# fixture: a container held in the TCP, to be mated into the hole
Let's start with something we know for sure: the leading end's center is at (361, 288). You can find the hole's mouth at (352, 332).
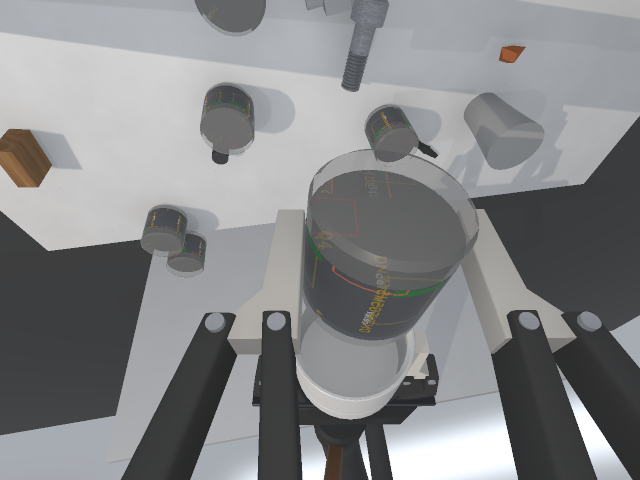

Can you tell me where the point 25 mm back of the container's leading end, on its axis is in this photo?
(374, 253)
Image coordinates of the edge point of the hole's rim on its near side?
(342, 391)
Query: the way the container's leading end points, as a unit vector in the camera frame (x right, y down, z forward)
[-0.10, 0.63, 0.77]
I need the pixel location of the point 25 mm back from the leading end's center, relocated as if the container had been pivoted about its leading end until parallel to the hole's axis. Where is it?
(367, 253)
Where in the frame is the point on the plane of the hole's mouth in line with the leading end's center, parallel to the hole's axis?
(356, 319)
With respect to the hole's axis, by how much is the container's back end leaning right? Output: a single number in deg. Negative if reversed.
6
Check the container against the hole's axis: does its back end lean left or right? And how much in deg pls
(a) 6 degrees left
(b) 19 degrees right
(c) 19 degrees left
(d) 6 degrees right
d
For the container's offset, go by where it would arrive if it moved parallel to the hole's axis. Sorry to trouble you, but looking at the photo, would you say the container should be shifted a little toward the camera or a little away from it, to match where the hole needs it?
toward
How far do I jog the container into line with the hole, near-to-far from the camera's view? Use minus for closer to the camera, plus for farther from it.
-7.2 mm
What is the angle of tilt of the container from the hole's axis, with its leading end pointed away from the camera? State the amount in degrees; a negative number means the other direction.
-1
